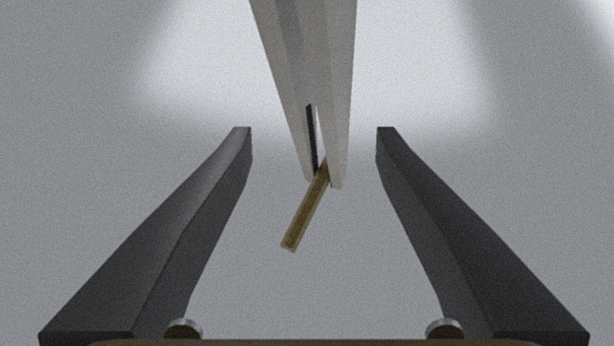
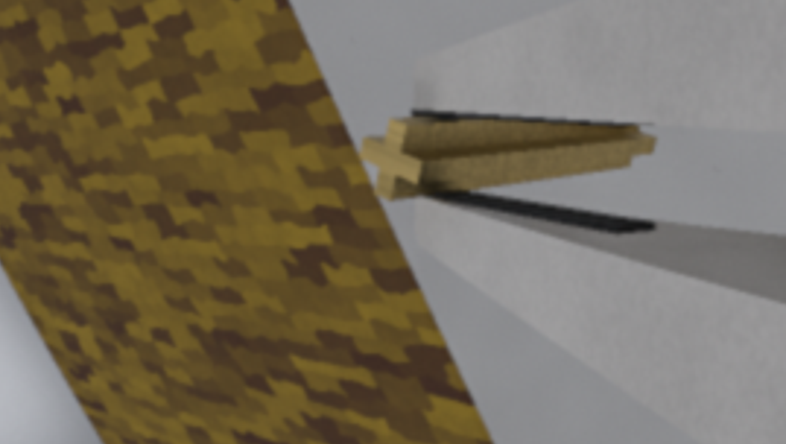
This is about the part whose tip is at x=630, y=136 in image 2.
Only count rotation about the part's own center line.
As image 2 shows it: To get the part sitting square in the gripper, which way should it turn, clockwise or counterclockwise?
Counterclockwise
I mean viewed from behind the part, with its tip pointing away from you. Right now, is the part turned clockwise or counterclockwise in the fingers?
Clockwise
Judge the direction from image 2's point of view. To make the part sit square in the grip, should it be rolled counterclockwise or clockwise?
Counterclockwise
